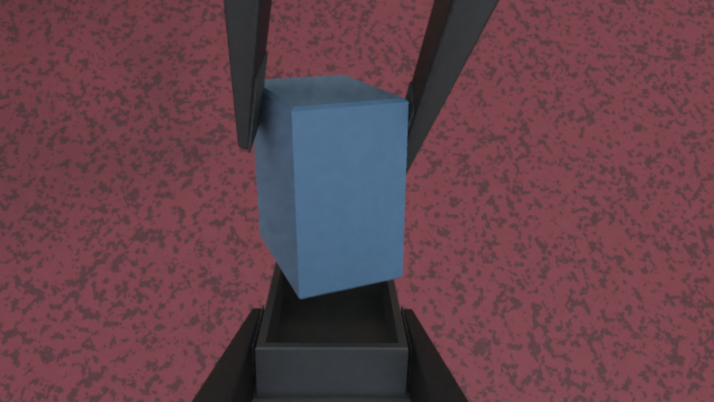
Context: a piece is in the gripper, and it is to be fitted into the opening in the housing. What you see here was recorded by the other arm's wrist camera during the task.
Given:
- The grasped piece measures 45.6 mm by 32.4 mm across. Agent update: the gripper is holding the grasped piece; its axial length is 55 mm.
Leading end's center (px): x=326, y=256
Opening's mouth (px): x=333, y=297
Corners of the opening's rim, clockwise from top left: x=282, y=262, x=384, y=263, x=398, y=343, x=265, y=342
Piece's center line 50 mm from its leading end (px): x=322, y=104
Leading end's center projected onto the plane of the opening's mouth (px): x=325, y=283
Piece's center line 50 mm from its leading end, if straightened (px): x=327, y=103

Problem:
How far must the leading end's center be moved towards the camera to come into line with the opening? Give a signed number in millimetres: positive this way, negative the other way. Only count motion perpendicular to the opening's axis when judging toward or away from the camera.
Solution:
9

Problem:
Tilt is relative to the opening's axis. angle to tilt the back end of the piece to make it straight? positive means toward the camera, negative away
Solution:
-1.7°

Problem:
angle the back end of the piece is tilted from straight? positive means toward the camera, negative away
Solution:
+1.7°

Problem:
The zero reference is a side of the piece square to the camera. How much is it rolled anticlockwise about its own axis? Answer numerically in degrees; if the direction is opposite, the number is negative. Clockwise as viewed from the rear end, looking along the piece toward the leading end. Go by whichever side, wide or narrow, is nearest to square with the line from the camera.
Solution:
19.4

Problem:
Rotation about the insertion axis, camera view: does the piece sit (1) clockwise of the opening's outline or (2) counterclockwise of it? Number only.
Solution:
2

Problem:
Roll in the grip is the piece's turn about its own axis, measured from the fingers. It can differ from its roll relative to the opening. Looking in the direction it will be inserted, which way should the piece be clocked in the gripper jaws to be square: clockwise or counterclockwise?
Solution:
Clockwise

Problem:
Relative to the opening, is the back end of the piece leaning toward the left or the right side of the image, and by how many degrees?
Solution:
Toward the left side, 1.6 degrees

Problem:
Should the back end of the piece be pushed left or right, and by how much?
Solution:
Right, 1.6°
